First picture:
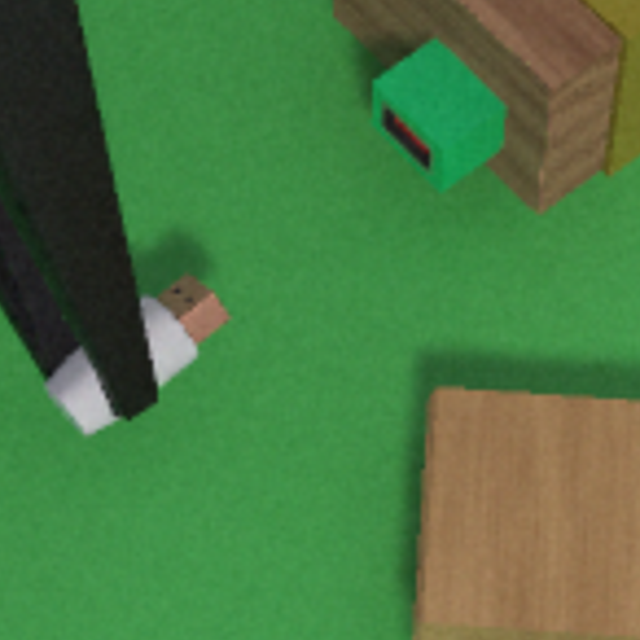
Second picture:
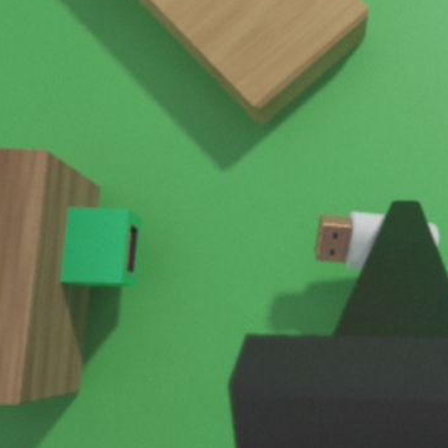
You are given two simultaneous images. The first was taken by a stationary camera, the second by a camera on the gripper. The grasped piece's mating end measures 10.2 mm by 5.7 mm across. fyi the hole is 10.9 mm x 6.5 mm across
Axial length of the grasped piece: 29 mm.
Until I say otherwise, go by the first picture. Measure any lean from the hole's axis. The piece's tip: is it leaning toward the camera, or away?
toward

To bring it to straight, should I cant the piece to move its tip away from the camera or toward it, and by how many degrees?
Tip away from the camera, 10°

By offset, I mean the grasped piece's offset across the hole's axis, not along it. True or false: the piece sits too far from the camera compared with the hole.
False

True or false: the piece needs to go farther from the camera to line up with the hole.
True

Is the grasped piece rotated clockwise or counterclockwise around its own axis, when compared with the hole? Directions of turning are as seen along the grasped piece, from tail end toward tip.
counterclockwise

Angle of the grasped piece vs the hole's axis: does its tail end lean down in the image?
yes
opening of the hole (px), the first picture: (406, 138)
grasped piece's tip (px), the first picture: (209, 294)
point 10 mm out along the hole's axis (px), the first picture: (359, 171)
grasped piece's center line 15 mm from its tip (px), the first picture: (134, 355)
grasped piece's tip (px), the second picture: (318, 237)
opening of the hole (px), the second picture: (132, 249)
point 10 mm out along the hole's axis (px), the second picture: (175, 250)
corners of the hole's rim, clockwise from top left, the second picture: (130, 224), (137, 228), (133, 273), (126, 270)
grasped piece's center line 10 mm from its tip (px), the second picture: (358, 240)
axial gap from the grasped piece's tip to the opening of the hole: 44.0 mm
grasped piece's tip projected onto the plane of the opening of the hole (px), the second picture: (129, 230)
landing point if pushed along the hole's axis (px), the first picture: (423, 141)

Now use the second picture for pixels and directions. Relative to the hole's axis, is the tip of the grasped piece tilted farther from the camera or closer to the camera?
closer

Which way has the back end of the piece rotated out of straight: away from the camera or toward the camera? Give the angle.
Away from the camera, 10°

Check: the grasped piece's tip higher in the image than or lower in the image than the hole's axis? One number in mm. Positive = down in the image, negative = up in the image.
-4.3
